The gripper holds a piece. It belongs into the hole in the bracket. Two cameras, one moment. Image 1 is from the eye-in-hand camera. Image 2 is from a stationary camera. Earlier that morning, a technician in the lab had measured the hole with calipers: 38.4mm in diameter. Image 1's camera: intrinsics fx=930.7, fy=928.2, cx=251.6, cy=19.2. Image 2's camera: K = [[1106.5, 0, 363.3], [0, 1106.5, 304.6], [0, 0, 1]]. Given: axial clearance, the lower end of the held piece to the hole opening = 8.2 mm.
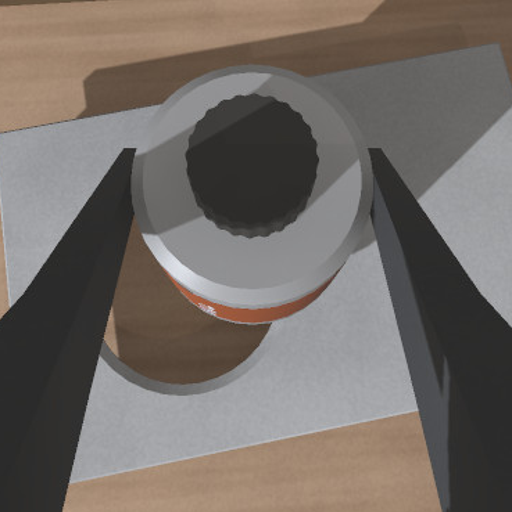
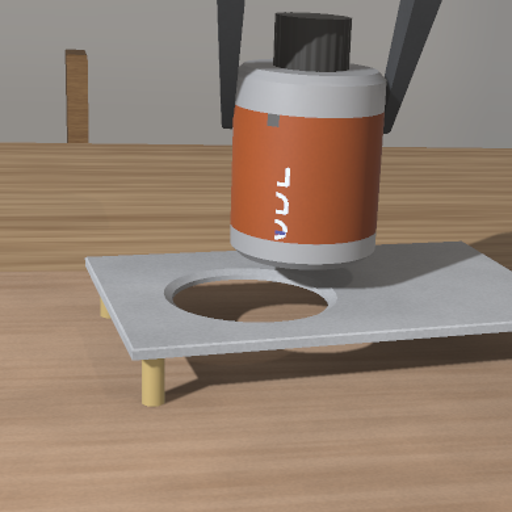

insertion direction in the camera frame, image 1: [0.00, 0.37, 0.93]
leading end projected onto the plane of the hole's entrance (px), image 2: (300, 281)
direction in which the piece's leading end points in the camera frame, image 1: [0.00, 0.37, 0.93]
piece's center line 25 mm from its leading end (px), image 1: (252, 202)
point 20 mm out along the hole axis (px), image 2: (253, 214)
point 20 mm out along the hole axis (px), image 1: (176, 269)
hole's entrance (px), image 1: (184, 281)
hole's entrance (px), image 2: (251, 293)
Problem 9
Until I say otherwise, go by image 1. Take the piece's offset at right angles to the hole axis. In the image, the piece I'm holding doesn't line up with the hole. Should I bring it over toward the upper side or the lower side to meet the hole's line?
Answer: lower
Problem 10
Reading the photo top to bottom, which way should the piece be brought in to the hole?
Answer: Toward the bottom
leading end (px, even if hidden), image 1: (252, 226)
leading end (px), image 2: (302, 251)
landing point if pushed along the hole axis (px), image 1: (252, 233)
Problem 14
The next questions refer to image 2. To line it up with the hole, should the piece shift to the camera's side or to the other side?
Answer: the camera's side
